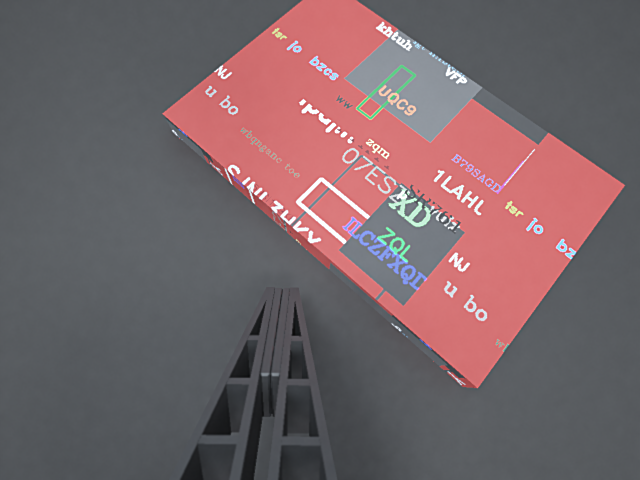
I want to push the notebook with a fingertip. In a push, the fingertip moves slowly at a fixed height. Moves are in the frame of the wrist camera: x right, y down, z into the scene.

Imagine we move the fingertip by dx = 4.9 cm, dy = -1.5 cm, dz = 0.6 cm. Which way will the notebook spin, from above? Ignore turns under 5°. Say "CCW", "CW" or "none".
CCW

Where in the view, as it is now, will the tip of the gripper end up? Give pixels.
(425, 259)

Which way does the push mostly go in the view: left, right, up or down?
right

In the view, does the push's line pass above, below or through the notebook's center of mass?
Below it
